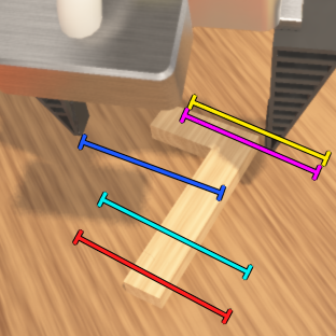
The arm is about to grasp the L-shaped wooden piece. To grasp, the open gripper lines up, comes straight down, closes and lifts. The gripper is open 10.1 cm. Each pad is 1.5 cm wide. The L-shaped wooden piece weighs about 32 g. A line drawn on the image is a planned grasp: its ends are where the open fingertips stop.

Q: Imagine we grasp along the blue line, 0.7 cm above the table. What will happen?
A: A finger hits the L-shaped wooden piece on the way in.
